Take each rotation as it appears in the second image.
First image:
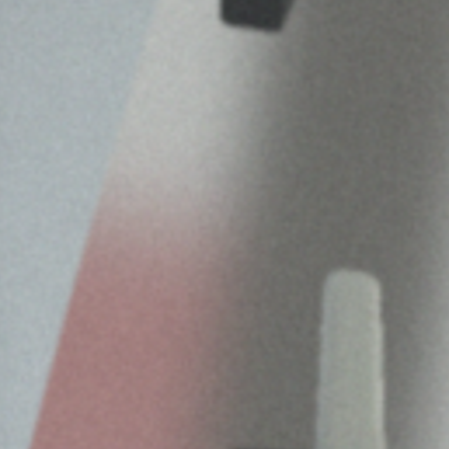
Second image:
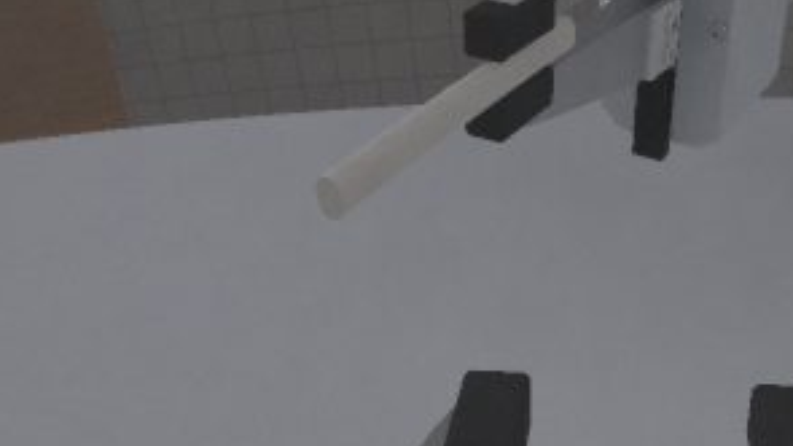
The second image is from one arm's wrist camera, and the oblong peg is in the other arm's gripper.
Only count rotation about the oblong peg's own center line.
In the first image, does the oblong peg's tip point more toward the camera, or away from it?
away
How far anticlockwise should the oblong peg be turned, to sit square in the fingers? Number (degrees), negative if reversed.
-6
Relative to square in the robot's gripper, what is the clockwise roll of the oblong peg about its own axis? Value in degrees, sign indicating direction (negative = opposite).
-6
